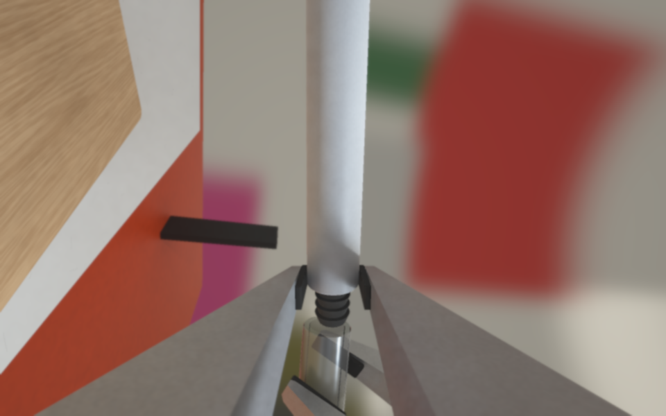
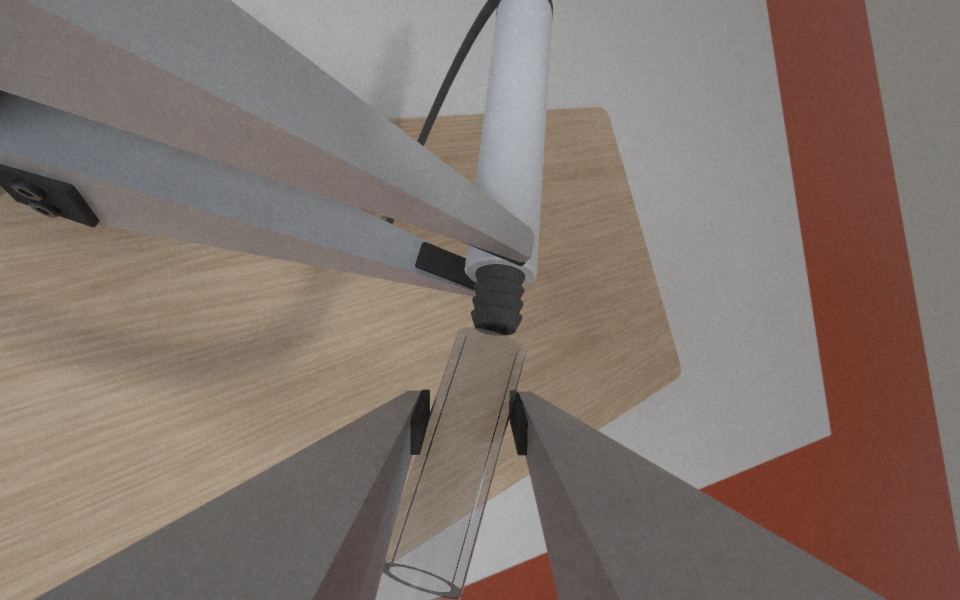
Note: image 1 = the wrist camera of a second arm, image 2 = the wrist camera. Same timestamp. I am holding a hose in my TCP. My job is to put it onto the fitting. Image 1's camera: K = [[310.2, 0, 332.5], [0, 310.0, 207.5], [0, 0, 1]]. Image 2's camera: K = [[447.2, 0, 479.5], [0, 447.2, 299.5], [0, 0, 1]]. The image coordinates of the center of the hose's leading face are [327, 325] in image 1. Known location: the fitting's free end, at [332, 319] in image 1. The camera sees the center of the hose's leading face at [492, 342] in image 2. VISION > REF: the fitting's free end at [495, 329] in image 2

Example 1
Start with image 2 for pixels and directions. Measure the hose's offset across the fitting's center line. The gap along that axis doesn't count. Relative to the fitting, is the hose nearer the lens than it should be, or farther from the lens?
Farther
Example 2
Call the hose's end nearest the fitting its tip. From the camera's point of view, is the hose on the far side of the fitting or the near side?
The far side
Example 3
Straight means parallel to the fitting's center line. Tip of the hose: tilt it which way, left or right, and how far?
11.0° to the left
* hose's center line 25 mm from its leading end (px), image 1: [321, 392]
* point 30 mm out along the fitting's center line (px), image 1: [330, 389]
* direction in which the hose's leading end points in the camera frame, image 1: [0.08, -1.00, -0.05]
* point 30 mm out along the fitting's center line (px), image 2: [482, 463]
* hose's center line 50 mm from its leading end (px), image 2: [421, 574]
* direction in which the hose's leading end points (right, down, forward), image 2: [0.29, -0.89, 0.36]
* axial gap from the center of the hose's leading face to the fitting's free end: 2.7 mm
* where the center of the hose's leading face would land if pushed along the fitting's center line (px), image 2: [493, 331]
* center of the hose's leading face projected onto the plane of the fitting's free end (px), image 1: [327, 318]
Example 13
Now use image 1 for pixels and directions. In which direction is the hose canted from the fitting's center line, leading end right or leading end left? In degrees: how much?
right, 3.8°
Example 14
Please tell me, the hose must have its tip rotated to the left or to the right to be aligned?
To the left.
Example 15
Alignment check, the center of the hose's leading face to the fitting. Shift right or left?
right
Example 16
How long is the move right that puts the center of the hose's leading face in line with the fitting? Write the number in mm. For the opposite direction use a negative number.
1.7
